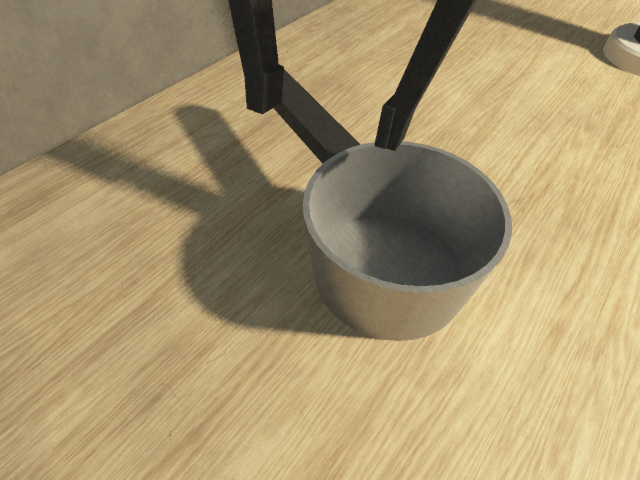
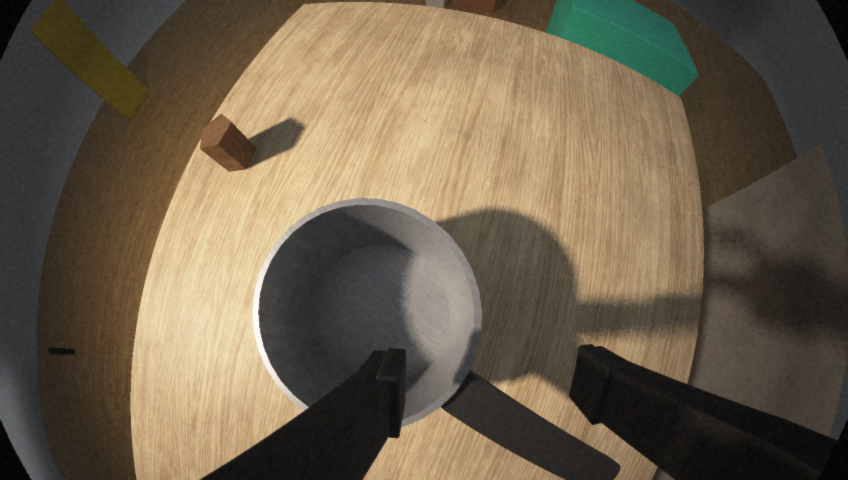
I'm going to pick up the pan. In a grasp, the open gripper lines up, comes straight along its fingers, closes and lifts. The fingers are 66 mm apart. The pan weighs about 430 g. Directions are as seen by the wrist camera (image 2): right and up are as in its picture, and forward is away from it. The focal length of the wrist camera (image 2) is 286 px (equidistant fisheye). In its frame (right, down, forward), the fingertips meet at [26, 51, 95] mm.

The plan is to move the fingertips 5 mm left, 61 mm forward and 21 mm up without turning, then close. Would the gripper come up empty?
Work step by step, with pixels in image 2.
Open fingertips: [402, 293] and [518, 295]
Their height above the table: 29 mm
Way in: clear.
The fingers overlap it by 36 mm from their tips.
Width at the pads: 11 mm
Once gripped, the pads press on it about 15° from head-on.
Weight: about 430 g
Center of mass: [384, 324]
The pads can hold that.
Answer: No

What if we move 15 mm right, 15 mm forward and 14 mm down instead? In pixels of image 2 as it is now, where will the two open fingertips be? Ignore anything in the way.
[443, 390] and [581, 381]

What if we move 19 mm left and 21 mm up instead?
[351, 322] and [536, 326]

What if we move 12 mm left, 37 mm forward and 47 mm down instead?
[389, 418] and [509, 419]

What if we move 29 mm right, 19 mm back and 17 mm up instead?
[500, 351] and [662, 334]
